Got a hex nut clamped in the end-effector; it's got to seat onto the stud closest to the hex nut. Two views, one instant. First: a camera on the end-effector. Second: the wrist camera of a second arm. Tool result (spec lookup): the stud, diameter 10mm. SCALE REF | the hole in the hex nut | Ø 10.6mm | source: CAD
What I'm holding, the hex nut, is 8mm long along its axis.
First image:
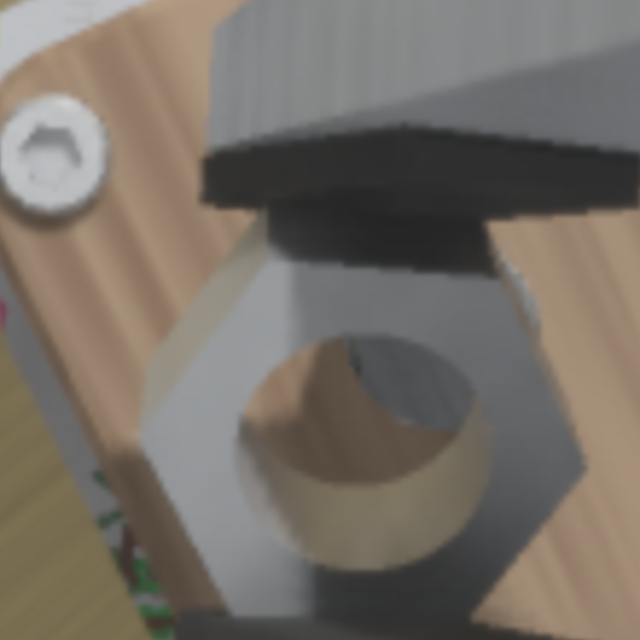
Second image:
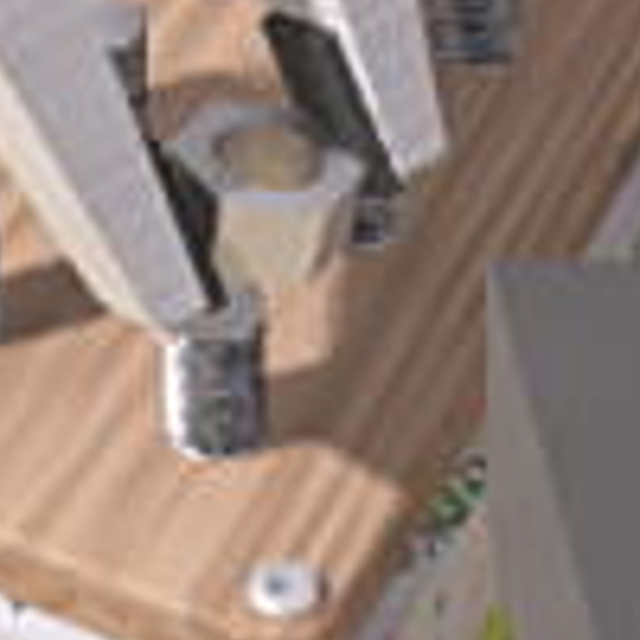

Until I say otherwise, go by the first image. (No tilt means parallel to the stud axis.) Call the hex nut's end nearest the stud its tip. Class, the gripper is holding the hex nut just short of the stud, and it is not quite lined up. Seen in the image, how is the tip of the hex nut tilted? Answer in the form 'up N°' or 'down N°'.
up 13°

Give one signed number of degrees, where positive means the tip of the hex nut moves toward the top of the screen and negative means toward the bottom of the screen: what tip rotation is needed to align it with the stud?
-13

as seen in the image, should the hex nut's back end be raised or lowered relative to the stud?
it should be raised.

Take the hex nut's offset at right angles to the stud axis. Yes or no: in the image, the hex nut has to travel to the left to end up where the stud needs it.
No

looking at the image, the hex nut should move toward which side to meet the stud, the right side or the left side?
the right side
